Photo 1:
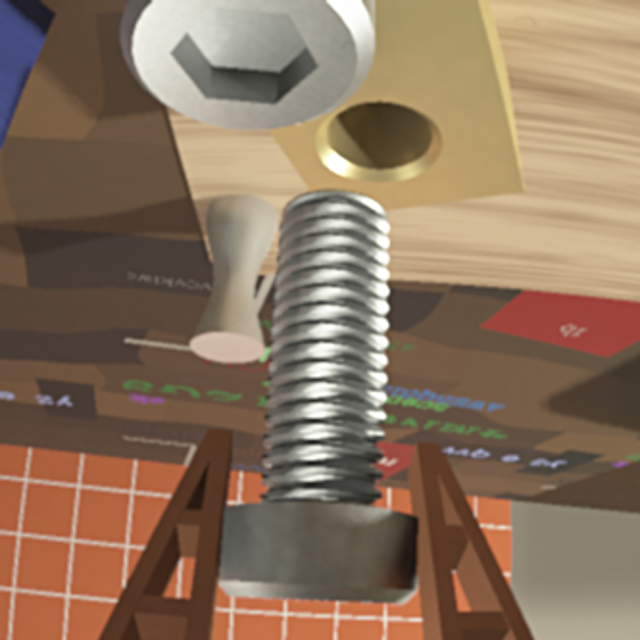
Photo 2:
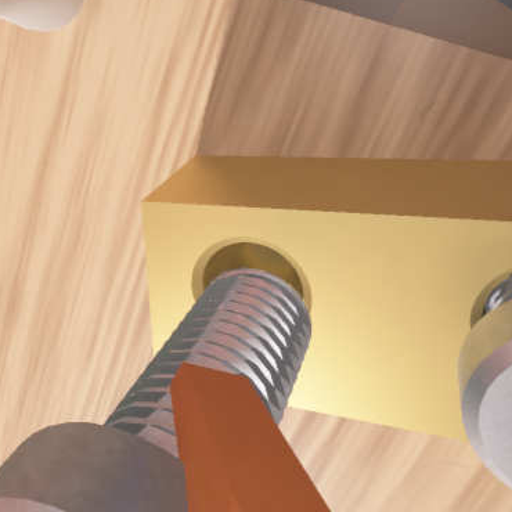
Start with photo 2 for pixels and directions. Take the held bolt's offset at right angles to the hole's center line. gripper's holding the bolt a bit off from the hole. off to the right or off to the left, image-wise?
to the right
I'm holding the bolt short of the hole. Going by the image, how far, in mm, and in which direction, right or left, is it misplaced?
3.1 mm, right
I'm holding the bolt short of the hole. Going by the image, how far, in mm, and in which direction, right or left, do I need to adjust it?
3.1 mm, left
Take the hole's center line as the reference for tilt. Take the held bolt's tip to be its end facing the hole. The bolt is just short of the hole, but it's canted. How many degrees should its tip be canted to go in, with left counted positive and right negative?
+2.1°
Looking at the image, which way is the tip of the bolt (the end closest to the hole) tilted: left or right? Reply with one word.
right
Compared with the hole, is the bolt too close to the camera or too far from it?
Too close
